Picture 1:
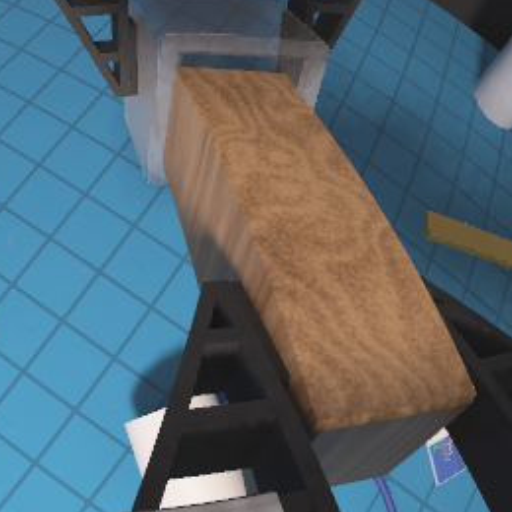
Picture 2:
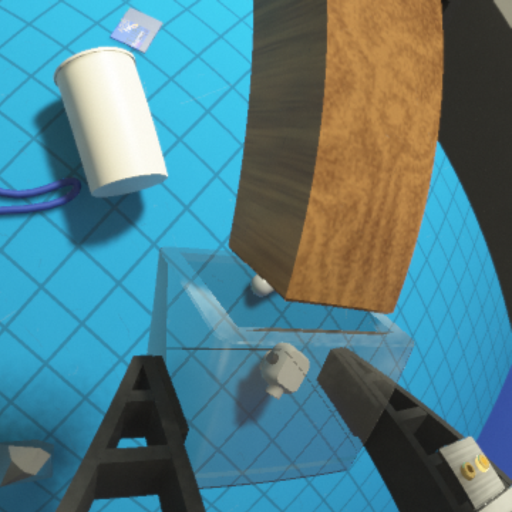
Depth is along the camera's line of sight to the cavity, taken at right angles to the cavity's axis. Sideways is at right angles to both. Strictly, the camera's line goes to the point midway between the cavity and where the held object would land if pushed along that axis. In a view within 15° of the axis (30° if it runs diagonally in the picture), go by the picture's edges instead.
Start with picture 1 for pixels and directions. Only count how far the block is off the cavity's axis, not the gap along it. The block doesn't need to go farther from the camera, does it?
Yes, it does.
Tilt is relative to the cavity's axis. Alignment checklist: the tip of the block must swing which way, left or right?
left
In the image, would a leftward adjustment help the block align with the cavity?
No
